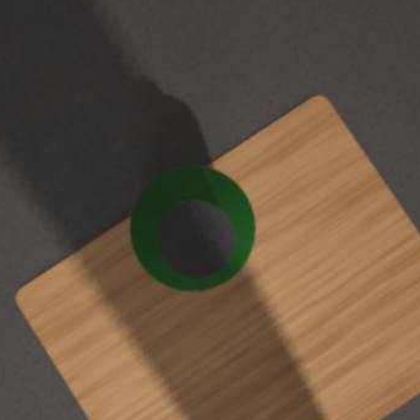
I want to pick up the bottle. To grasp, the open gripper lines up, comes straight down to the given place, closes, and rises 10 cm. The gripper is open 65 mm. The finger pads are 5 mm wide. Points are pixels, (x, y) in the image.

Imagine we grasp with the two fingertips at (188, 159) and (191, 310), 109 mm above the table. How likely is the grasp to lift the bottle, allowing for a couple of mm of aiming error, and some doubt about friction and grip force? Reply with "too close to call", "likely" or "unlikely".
likely
